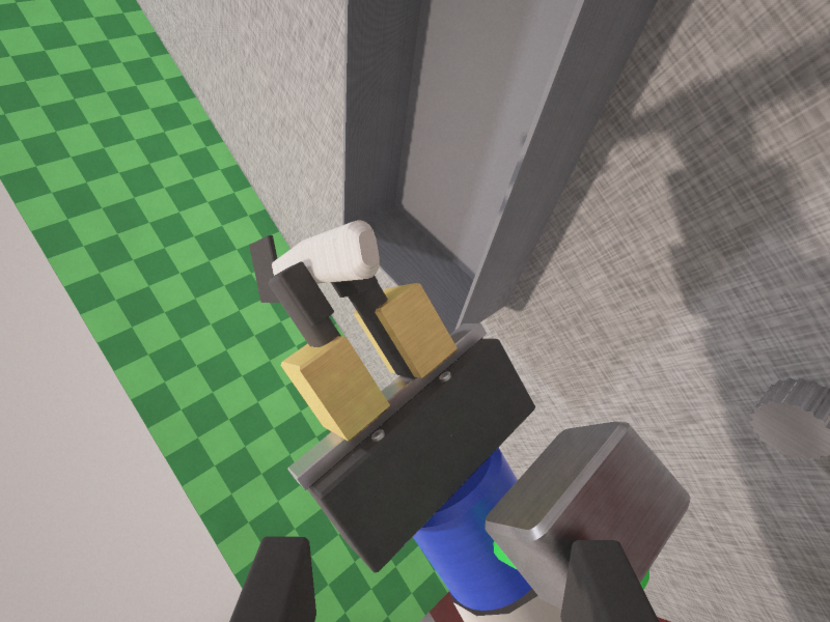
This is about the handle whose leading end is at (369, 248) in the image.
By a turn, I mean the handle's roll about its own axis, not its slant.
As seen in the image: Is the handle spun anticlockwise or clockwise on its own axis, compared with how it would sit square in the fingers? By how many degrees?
clockwise, 21°
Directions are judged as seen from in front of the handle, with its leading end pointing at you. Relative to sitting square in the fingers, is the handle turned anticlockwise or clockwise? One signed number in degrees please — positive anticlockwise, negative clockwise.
-21
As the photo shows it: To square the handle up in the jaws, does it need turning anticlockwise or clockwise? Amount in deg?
anticlockwise, 21°
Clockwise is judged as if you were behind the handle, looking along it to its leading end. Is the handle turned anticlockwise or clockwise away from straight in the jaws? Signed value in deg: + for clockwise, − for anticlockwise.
-21
